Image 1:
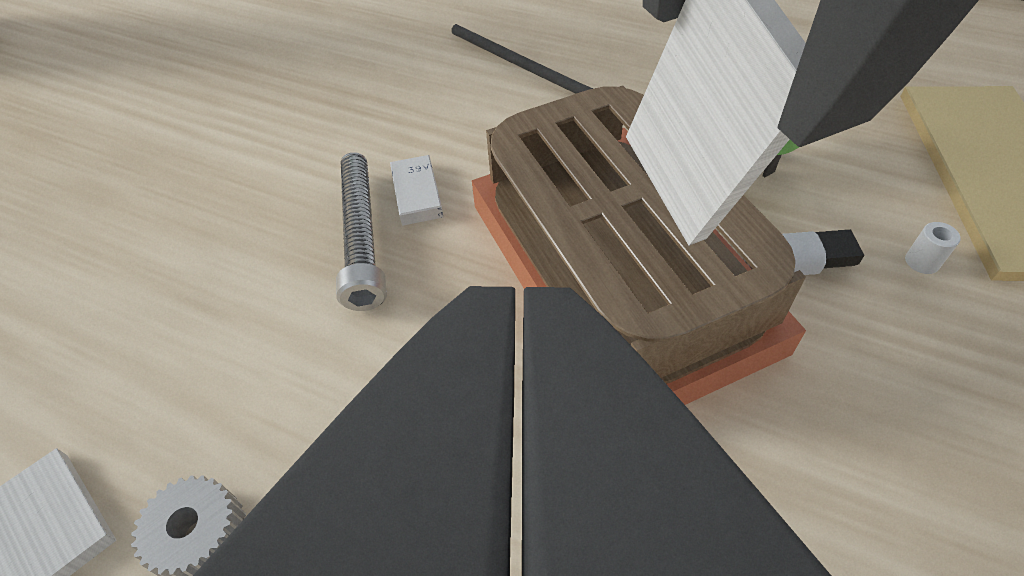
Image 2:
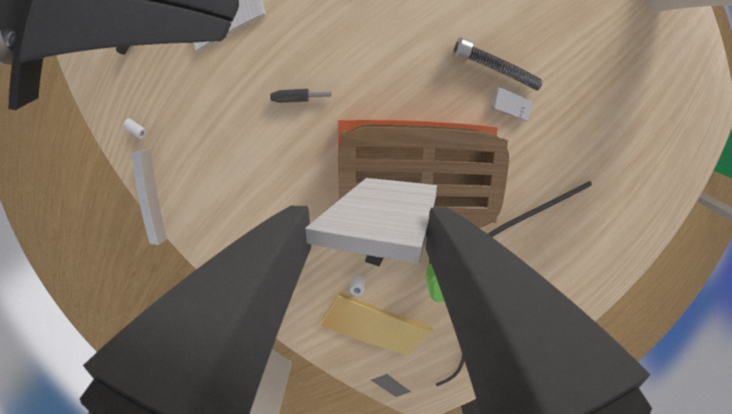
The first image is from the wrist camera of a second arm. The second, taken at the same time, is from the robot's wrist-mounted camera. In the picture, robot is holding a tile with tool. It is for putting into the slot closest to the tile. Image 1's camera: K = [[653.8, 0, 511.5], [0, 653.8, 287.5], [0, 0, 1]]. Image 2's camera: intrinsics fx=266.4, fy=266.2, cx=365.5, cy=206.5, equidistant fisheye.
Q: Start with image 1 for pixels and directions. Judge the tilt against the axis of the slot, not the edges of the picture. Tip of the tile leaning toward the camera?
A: No
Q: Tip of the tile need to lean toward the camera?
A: Yes
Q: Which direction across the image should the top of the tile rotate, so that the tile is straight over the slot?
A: Left
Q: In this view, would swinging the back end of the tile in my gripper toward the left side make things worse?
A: No
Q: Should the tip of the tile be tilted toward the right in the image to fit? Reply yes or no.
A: yes
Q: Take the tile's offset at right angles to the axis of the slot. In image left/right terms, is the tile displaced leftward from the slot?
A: Yes
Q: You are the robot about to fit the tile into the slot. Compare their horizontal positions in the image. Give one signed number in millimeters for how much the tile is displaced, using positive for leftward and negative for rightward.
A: +3.7 mm
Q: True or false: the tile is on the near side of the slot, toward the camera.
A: False
